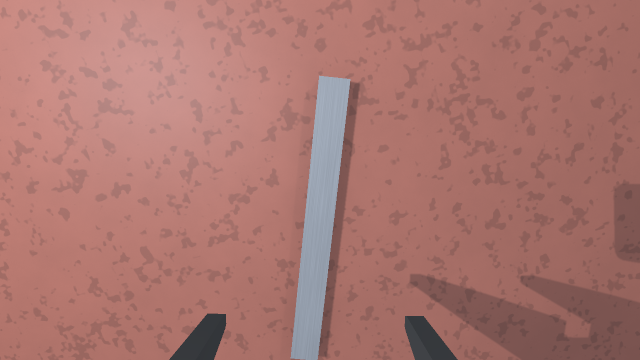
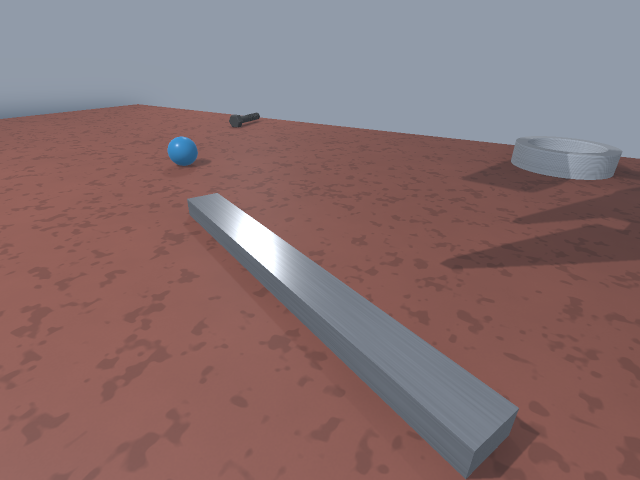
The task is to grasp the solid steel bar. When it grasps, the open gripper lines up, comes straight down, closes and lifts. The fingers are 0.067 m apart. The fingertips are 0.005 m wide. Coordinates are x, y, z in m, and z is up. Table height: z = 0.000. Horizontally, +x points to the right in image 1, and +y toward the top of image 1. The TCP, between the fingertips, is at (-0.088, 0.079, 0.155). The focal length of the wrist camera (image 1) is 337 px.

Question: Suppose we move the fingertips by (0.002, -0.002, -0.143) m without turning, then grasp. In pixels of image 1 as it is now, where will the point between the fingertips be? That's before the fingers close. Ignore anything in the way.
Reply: (320, 216)

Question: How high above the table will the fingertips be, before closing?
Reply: 0.012 m

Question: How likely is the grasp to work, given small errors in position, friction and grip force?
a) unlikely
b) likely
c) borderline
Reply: c

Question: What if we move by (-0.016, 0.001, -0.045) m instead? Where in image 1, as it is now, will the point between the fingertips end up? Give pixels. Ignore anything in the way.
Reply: (284, 266)
